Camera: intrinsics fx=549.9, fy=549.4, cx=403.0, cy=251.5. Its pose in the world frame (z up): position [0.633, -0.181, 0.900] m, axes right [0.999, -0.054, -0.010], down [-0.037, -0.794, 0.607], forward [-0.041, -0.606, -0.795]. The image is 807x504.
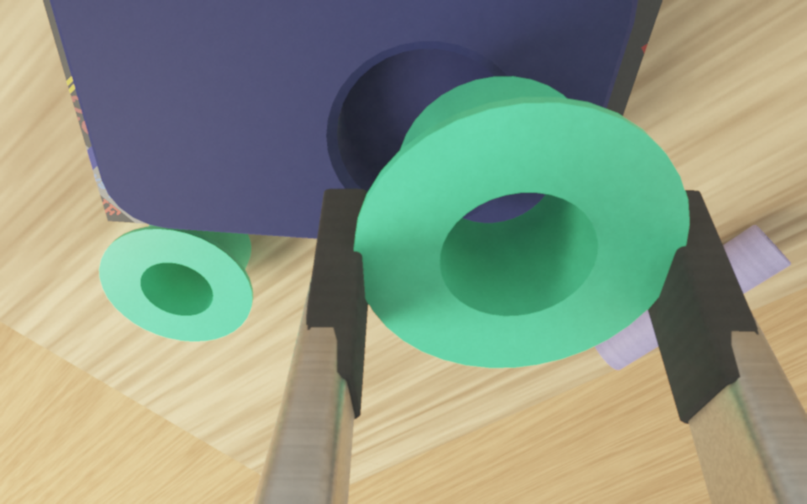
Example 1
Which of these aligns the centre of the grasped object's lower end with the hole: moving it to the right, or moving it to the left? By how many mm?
Left, 12.4 mm
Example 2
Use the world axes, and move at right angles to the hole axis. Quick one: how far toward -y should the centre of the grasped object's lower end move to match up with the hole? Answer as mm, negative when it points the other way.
-1.5
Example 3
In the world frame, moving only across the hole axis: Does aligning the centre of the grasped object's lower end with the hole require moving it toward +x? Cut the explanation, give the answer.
No
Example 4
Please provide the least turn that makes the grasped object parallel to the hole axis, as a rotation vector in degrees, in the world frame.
[0, -1, 0]
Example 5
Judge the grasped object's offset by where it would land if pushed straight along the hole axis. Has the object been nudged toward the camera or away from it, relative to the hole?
Away from it
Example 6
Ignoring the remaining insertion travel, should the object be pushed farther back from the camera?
No.
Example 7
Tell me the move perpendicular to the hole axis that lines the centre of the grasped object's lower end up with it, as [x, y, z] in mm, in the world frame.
[-12.7, 1.5, 0.0]
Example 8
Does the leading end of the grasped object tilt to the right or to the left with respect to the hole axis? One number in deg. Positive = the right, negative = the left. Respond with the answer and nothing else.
-1
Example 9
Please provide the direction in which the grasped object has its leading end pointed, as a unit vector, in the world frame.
[-0.01, 0.00, -1.00]
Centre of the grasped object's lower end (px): (493, 171)
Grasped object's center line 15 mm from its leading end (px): (505, 214)
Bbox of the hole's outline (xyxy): [336, 52, 517, 218]
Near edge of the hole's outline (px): (409, 54)
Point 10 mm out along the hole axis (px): (427, 167)
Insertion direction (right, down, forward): [0.01, -0.61, 0.79]
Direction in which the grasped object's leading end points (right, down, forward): [0.00, -0.61, 0.79]
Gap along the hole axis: 10.2 mm
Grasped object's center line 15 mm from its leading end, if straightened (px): (504, 214)
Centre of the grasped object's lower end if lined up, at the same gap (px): (427, 167)
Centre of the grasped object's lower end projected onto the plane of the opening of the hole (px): (487, 147)
